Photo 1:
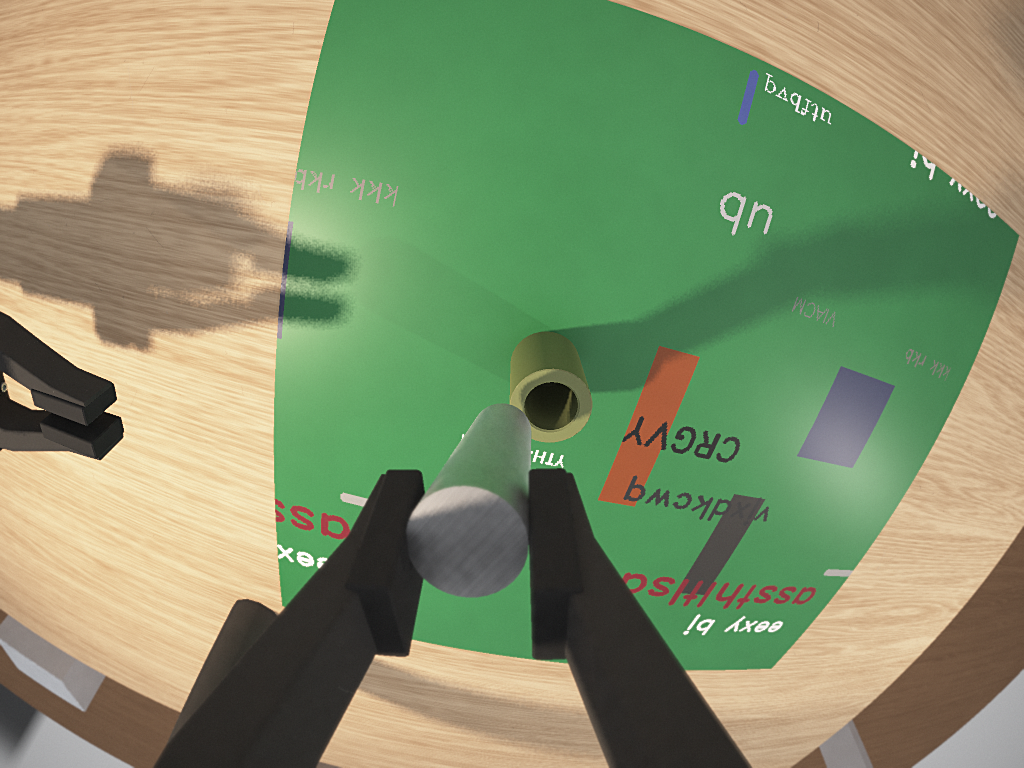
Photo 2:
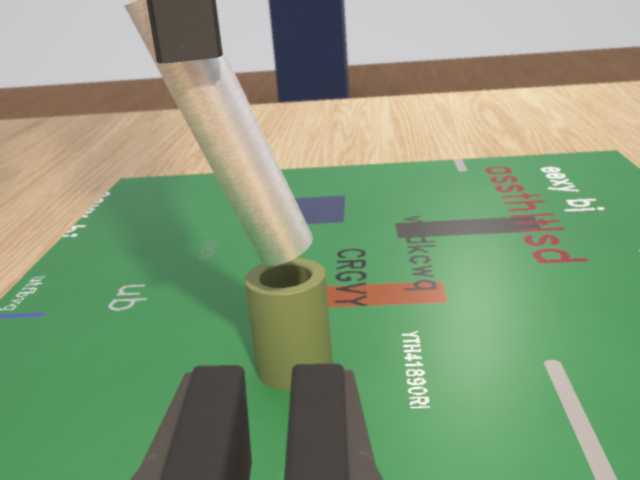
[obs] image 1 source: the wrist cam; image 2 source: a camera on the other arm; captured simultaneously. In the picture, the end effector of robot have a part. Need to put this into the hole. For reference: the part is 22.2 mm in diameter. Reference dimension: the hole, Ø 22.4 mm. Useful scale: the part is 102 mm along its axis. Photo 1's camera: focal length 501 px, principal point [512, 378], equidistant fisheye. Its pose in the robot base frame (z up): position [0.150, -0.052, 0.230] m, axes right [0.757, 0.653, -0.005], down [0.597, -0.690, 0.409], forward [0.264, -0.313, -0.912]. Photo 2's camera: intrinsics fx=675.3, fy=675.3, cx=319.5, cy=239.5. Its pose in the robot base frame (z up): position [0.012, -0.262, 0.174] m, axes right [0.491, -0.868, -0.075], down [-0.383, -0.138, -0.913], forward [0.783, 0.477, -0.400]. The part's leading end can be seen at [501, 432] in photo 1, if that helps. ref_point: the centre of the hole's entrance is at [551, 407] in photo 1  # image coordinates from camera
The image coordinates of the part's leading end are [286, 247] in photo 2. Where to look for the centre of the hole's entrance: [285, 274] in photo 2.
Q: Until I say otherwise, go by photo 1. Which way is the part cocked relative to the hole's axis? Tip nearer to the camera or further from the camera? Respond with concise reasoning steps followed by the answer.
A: If it were straight, the part would be seen about 30° from end-on
It's seen about 12° from end-on
Its back end leans 30 - 12 = 18° nearer to the camera, so its tip points further from the camera
Final answer: Further
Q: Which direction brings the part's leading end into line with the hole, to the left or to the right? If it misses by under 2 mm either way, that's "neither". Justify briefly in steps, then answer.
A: Tip at [501, 432], hole at [551, 407]
Gap along the axis ≈ 21.2 mm
Pushed straight in, it lands at [503, 406]
Its miss has a component of 48.1 px to the left
Scale that way ≈ 2.42 px/mm
Offset = 48.1 / 2.42 = 19.9 mm
Final answer: Right
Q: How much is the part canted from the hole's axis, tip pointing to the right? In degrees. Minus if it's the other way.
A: 1
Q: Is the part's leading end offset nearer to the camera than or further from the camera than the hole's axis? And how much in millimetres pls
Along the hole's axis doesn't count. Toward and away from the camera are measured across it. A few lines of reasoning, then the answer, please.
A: Photo 1: tip at [501, 432], hole at [551, 407]
Photo 2: tip at [286, 247], hole at [285, 274]
Let g be the gap along the axis, d the offset away from photo 1's camera, and s the offset to the right in photo 1
s ≈ -19.8 mm
In photo 1 it looks 6.7 mm out along the axis: 0.47 g + 0.88 d + 0.09 s = 6.7
In photo 2 it looks 10.3 mm out along the axis: 0.9 g + 0.07 d + 0.44 s = 10.3
Solving: g = 21.3 mm, d = -1.7 mm
Final answer: Nearer, 1.7 mm
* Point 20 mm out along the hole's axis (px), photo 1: [554, 431]
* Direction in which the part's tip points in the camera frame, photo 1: [0.04, -0.09, 1.00]
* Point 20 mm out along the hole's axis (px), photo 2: [280, 231]
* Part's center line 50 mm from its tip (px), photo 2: [228, 134]
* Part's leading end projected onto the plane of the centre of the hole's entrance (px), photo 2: [291, 296]
